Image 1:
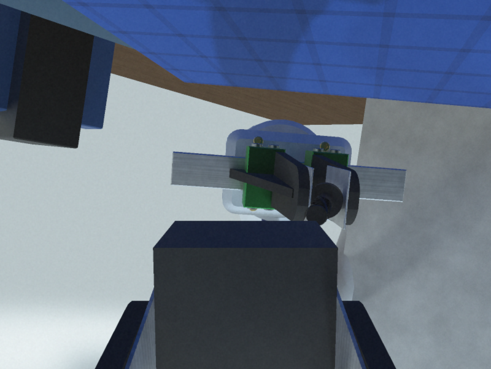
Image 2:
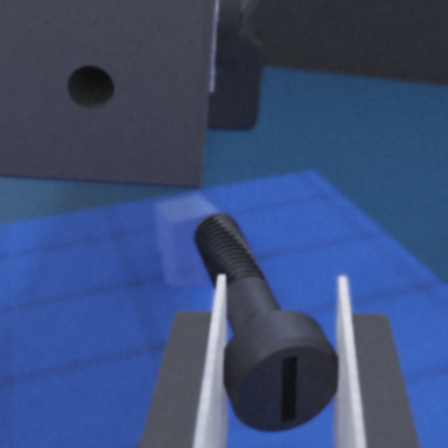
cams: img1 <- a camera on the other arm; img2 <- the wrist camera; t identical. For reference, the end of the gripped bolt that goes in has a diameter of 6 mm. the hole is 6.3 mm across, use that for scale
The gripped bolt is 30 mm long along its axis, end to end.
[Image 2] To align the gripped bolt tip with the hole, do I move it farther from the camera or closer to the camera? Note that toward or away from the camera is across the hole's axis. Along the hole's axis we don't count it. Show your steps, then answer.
Leading end at [215, 231], hole at [90, 87]
Gap along the axis ≈ 13.4 mm
Pushed straight in, it lands at [218, 184]
Its miss has a component of 65.5 px farther from the camera
Scale that way ≈ 6.54 px/mm
Offset = 65.5 / 6.54 = 10.0 mm
Final answer: closer
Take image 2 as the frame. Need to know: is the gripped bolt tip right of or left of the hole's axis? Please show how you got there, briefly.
Leading end at [215, 231], hole at [90, 87]
Gap along the axis ≈ 13.4 mm
Pushed straight in, it lands at [218, 184]
Its miss has a component of 146.4 px right
Scale that way ≈ 7.23 px/mm
Offset = 146.4 / 7.23 = 20.2 mm
Final answer: right
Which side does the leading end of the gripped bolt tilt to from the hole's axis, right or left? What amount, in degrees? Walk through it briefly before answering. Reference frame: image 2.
Leading end at [215, 231]
20 mm back along its center line: [260, 328]
If it were straight, that would be at [209, 329]
The difference has a component of 49.6 px right
At about 9.37 px/mm, that's 49.6 / 9.37 = 5.3 mm
Its back end leans asin(5.3 / 20) = 15° that way, so its leading end points left
Final answer: left, 15 degrees
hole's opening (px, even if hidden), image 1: [249, 281]
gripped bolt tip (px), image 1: [316, 215]
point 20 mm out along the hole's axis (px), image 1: [248, 257]
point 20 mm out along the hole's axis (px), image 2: [60, 149]
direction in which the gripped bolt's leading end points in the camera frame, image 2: [-0.31, -0.37, 0.88]
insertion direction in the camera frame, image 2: [-0.05, -0.36, 0.93]
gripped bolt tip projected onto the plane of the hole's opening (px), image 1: [325, 226]
